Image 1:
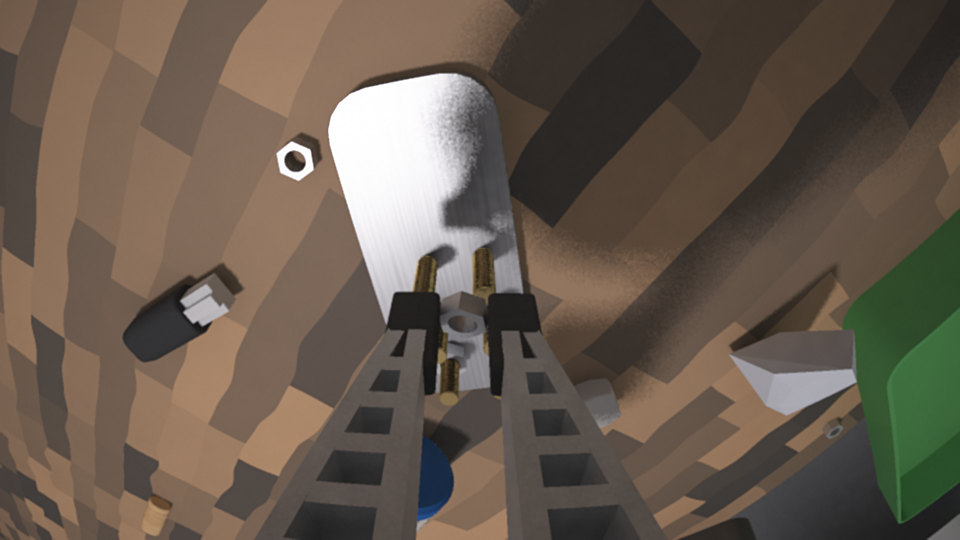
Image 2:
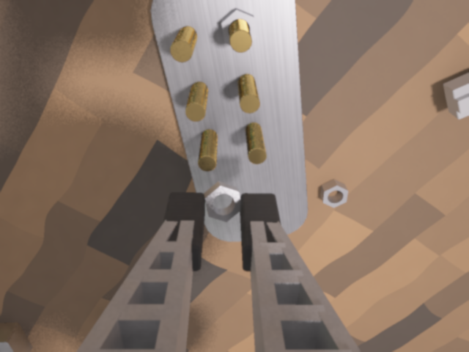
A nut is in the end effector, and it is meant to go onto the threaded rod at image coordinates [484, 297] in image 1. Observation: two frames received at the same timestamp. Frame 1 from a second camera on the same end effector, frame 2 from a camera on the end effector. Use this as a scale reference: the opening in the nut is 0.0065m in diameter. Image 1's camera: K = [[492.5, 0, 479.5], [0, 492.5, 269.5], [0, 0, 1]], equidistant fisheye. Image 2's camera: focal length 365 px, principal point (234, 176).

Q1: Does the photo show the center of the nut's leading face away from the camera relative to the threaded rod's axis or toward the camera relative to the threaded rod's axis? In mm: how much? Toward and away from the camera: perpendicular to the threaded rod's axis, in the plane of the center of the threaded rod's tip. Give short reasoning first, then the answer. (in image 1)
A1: Image 1: leading end at (465, 305), threaded rod at (484, 297)
Image 2: leading end at (221, 198), threaded rod at (207, 164)
Let g be the gap along the axis, d the offset away from image 1's camera, and s the offset to the right in image 1
s ≈ -4.4 mm
In image 1 it looks 1.7 mm out along the axis: 0.58 g + 0.81 d + 0.03 s = 1.7
In image 2 it looks 9.7 mm out along the axis: 0.51 g - 0.85 d + 0.11 s = 9.7
Solving: g = 10.8 mm, d = -5.5 mm
Answer: toward, 5.5 mm
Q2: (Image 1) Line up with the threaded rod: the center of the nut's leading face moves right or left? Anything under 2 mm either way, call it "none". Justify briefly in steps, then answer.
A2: Leading end at (465, 305), threaded rod at (484, 297)
Gap along the axis ≈ 10.8 mm
Pushed straight on, it lands at (466, 278)
Its miss has a component of 18.3 px left
Scale that way ≈ 4.14 px/mm
Offset = 18.3 / 4.14 = 4.4 mm
Answer: right
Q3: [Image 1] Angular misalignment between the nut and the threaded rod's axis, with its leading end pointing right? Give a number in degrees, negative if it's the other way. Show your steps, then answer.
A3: Leading end at (465, 305)
10 mm back along its center line: (459, 343)
If it were straight, that would be at (465, 334)
The difference has a component of 6.8 px left
At about 4.85 px/mm, that's 6.8 / 4.85 = 1.4 mm
Its rear end leans asin(1.4 / 10) = 8° that way, so its leading end points right
Answer: 8
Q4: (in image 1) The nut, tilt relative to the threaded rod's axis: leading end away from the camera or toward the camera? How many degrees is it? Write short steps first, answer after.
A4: Leading end at (465, 305)
10 mm back along its center line: (459, 343)
If it were straight, that would be at (465, 334)
The difference has a component of 10.2 px away from the camera
At about 3.69 px/mm, that's 10.2 / 3.69 = 2.8 mm
Its rear end leans asin(2.8 / 10) = 16° that way, so its leading end points toward the camera
Answer: toward, 16°
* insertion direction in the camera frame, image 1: [-0.02, -0.53, 0.85]
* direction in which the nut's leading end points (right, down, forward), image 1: [0.12, -0.74, 0.66]
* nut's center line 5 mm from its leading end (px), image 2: (223, 204)
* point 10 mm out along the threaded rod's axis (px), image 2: (205, 181)
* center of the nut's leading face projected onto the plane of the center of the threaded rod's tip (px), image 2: (221, 178)
